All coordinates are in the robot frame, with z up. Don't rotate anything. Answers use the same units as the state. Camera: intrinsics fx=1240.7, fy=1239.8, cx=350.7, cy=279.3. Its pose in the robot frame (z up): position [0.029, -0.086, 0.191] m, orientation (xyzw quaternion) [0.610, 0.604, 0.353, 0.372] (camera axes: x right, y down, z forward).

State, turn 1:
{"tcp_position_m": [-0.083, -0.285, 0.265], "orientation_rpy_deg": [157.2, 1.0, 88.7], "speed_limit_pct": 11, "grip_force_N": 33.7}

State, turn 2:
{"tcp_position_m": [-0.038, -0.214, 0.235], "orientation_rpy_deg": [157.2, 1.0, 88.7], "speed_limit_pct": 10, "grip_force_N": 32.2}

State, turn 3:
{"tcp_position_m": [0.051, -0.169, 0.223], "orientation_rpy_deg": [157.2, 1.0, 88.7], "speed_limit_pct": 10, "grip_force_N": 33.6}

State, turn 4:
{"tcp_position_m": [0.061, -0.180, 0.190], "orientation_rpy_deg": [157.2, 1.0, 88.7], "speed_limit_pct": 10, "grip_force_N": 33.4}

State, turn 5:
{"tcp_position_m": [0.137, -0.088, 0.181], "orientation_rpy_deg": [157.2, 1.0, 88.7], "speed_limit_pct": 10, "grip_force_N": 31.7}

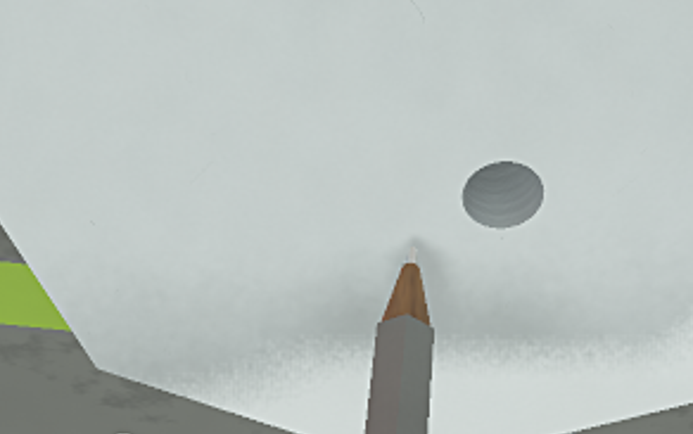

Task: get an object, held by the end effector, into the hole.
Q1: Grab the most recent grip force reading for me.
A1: 31.7 N
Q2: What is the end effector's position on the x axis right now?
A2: 0.137
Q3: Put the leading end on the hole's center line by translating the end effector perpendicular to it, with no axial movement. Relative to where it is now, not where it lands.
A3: [-0.005, 0.011, -0.003]
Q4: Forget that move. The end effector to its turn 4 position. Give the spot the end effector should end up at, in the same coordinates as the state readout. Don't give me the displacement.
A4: [0.061, -0.180, 0.190]
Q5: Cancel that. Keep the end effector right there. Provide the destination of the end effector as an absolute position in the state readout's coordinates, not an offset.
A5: [0.137, -0.088, 0.181]
